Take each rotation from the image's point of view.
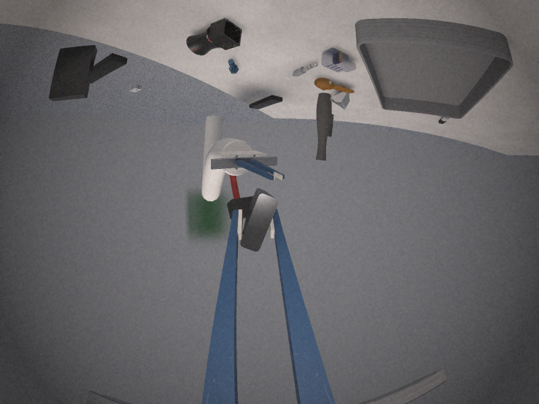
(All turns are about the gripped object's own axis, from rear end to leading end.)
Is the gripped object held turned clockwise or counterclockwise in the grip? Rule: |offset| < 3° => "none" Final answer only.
clockwise

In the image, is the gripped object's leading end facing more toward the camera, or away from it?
away

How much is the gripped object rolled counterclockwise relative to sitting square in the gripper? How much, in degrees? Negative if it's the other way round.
-23.9
